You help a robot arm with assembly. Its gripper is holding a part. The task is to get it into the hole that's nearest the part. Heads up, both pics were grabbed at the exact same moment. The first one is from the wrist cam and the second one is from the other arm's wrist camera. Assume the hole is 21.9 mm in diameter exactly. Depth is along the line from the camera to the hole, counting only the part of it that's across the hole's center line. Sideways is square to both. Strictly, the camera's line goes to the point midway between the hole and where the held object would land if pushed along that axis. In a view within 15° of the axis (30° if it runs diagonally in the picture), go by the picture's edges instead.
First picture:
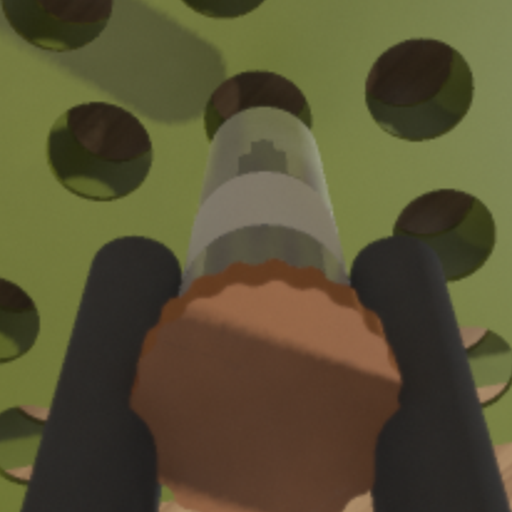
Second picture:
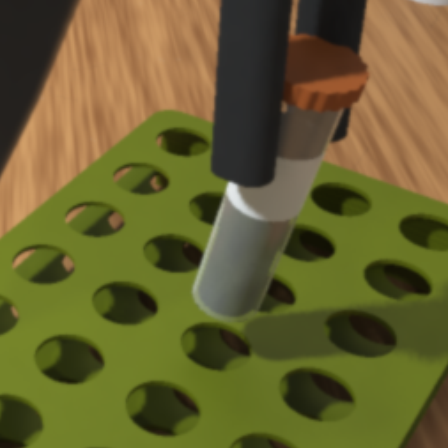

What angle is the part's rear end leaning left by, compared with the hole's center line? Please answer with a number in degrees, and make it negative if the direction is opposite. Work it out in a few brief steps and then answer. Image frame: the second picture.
Tip at (225, 299)
50 mm back along its center line: (273, 171)
If it were straight, that would be at (255, 159)
The difference has a component of 20.7 px right
At about 3.95 px/mm, that's 20.7 / 3.95 = 5.2 mm
Its rear end leans asin(5.2 / 50) = 6° that way, so its tip points left
Answer: -6

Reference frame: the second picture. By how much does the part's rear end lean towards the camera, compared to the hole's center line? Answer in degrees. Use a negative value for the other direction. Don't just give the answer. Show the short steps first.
If it were straight, the part would be seen about 50° from end-on
It's seen about 46° from end-on
Its rear end leans 50 - 46 = 4° closer to the camera, so its tip points farther from the camera
Answer: 4
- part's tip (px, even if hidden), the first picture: (263, 159)
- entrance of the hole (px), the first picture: (257, 121)
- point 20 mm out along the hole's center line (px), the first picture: (256, 160)
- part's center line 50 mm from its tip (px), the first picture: (265, 267)
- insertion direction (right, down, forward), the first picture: [0.00, -0.28, 0.96]
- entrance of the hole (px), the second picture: (216, 345)
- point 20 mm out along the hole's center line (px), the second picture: (226, 298)
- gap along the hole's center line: 20.6 mm
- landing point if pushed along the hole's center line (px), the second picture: (214, 348)
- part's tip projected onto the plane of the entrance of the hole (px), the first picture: (263, 119)
